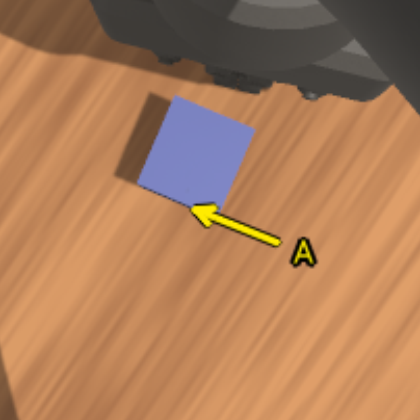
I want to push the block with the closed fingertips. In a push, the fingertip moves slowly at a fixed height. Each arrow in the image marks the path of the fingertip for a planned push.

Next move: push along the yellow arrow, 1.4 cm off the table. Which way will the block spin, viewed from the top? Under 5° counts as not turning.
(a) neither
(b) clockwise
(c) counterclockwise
b
